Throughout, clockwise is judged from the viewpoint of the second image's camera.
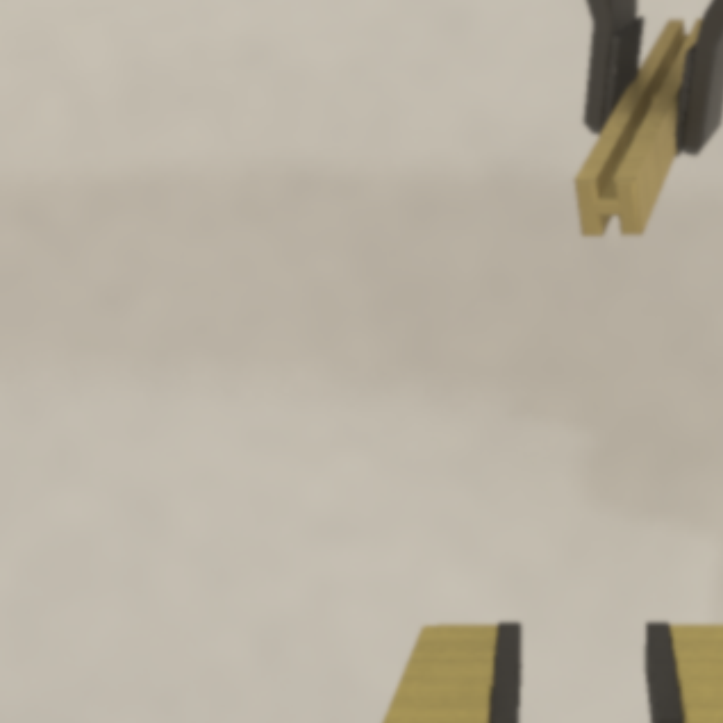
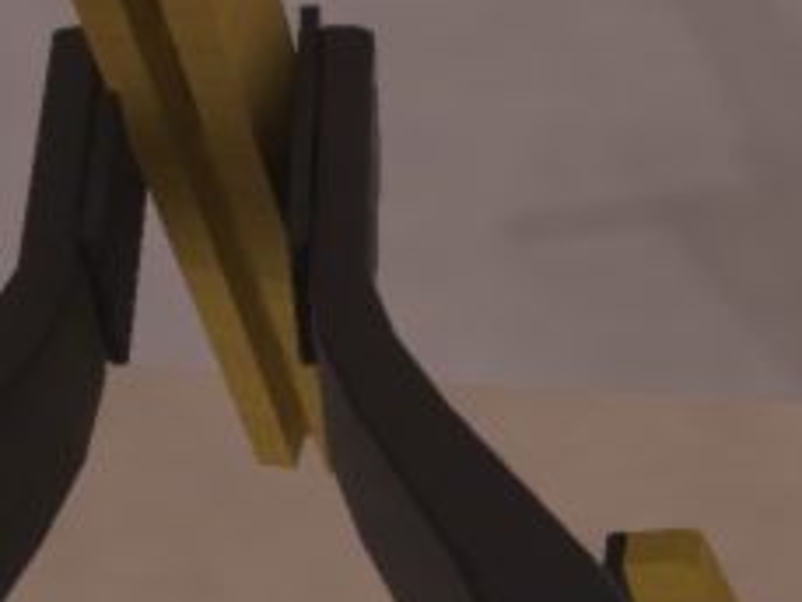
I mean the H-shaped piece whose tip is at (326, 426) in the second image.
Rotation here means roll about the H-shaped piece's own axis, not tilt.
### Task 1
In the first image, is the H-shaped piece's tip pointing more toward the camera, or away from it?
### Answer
Toward

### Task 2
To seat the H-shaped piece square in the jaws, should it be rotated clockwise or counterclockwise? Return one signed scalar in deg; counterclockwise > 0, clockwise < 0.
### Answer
12.2
